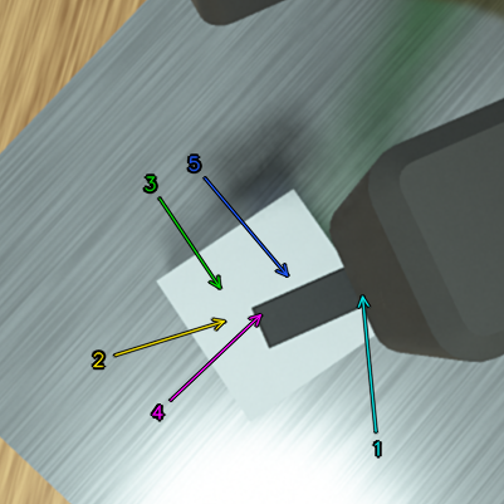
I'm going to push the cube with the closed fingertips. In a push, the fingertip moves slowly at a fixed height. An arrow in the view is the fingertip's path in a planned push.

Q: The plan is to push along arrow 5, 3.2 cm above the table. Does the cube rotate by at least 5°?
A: Yes.
